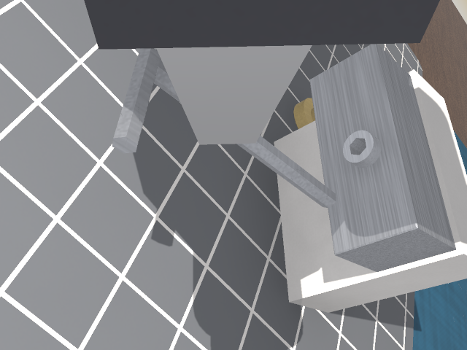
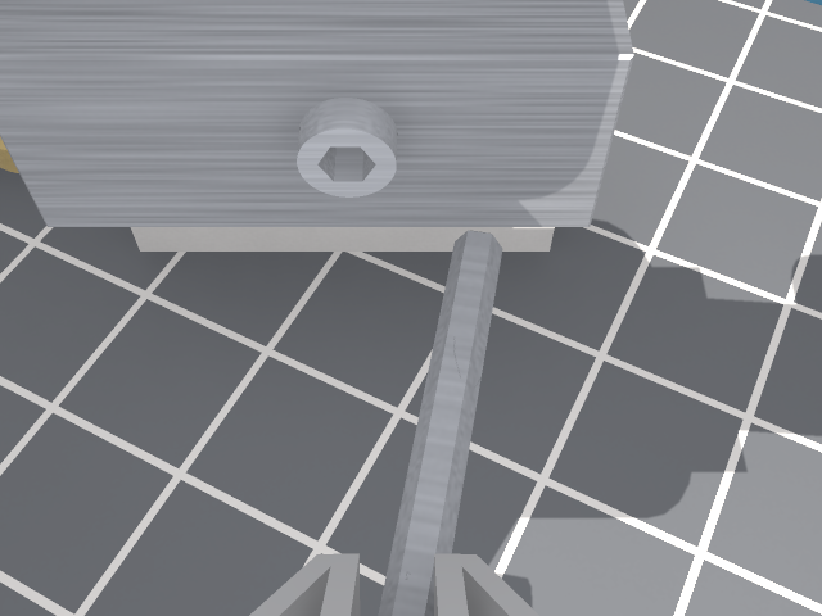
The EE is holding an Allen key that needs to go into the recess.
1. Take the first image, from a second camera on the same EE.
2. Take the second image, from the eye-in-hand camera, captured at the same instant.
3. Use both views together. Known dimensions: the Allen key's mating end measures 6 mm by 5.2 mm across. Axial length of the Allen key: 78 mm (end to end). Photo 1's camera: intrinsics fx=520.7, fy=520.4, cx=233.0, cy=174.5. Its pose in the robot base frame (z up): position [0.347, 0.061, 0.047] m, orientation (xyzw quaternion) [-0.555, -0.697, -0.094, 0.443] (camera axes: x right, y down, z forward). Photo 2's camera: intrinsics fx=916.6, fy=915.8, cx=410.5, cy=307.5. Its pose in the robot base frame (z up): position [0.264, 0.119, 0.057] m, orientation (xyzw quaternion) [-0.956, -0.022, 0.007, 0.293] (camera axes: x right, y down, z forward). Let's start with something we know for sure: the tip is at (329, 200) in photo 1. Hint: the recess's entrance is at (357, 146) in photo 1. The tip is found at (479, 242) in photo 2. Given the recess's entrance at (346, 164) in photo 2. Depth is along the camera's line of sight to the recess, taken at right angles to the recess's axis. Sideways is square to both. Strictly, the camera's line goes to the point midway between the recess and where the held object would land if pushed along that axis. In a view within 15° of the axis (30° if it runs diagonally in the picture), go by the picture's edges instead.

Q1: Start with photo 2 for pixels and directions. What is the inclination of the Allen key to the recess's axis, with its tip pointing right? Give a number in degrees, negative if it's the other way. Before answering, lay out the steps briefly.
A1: Tip at (479, 242)
30 mm back along its center line: (437, 464)
If it were straight, that would be at (491, 467)
The difference has a component of 52.9 px left
At about 9.48 px/mm, that's 52.9 / 9.48 = 5.6 mm
Its back end leans asin(5.6 / 30) = 11° that way, so its tip points right
Answer: +11

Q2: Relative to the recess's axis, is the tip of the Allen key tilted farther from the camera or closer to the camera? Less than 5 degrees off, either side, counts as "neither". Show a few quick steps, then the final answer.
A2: If it were straight, the Allen key would be seen about 52° from end-on
It's seen about 53° from end-on
Its back end leans 53 - 52 = 1° farther from the camera, so its tip points closer to the camera
Answer: neither

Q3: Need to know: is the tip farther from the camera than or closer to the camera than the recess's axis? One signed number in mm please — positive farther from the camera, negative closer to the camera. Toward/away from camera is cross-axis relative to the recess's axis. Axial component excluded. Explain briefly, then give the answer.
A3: Photo 2: tip at (479, 242), recess at (346, 164)
Photo 1: tip at (329, 200), recess at (357, 146)
Let g be the gap along the axis, d the offset away from photo 2's camera, and s the offset to the right in photo 2
s ≈ 15.6 mm
In photo 2 it looks 8.5 mm out along the axis: 0.73 g + 0.68 d - 0.07 s = 8.5
In photo 1 it looks 19.3 mm across the axis (down is positive): 0.8 d + 0.6 s = 19.3
Solving: g = 1.6 mm, d = 12.4 mm
Answer: +12.4

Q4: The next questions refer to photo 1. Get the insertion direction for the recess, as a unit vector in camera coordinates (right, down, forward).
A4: [0.69, 0.33, 0.65]

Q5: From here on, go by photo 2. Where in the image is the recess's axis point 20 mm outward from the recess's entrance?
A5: (339, 311)

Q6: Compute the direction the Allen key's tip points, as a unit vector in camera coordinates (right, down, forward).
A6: [0.19, -0.82, 0.54]

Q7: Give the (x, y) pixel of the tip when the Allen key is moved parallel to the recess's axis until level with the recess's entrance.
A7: (478, 232)

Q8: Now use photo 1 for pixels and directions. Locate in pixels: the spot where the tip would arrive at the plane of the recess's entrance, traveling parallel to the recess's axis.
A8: (332, 202)

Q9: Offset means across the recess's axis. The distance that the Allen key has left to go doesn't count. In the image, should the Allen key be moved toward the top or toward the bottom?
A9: Top

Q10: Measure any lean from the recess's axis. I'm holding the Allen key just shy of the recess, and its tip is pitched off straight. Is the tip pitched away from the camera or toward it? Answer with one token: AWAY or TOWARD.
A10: TOWARD
